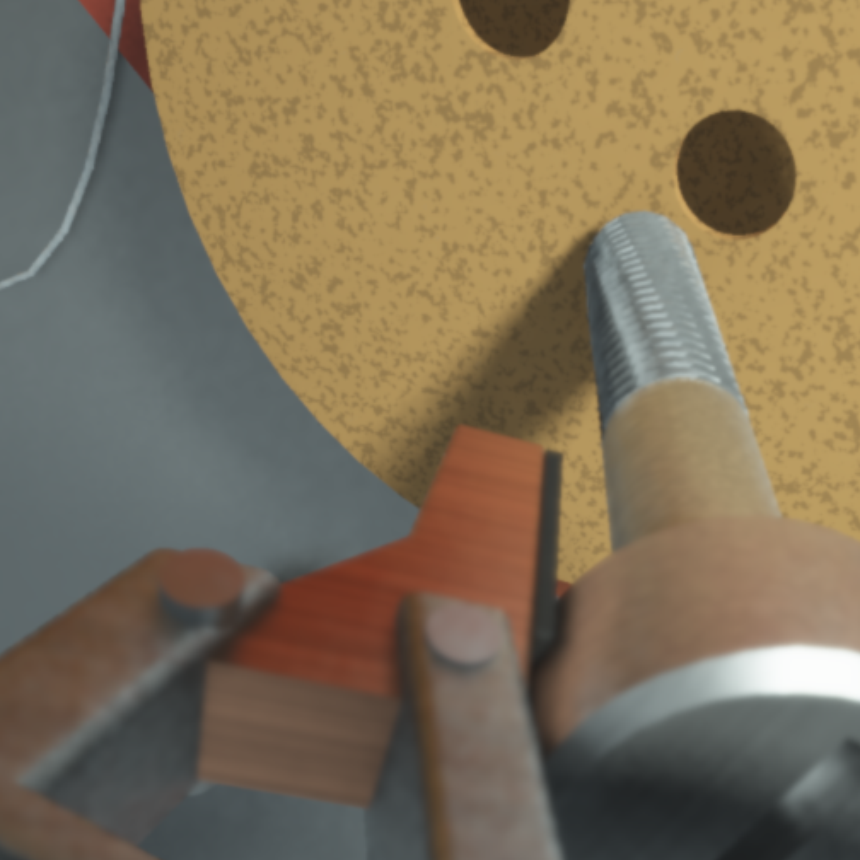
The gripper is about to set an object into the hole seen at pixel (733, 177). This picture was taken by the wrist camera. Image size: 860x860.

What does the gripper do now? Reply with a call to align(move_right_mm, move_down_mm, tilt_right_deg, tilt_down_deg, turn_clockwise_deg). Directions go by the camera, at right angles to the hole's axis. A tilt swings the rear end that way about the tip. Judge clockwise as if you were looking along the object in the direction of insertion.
align(12.3, -12.4, -21, 1, 0)

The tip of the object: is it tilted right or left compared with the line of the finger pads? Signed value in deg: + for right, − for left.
0
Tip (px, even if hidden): (638, 264)
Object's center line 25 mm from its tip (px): (653, 335)
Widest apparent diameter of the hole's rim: 130 px
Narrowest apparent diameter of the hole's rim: 122 px
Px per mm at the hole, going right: 7.3
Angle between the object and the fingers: 9°
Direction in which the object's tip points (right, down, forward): [-0.05, -0.60, 0.80]
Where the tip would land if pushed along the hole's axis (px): (644, 257)
